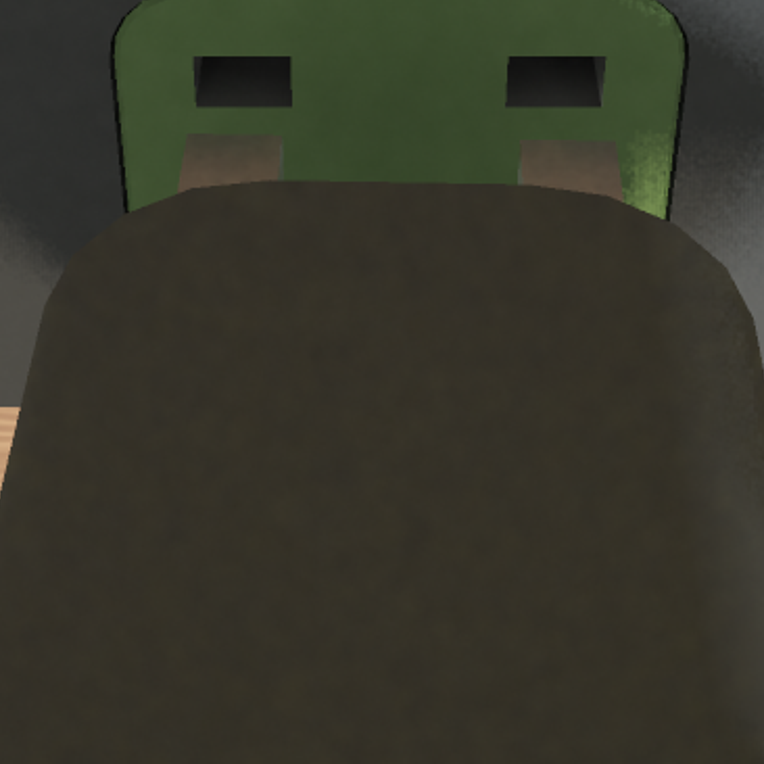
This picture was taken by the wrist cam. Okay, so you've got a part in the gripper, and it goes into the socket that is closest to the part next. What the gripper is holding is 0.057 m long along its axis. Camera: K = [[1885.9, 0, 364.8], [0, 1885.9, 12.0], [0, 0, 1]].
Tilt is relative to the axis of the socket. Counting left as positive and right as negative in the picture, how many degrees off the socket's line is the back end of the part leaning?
1.6°
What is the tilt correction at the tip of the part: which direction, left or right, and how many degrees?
Left, 1.6°
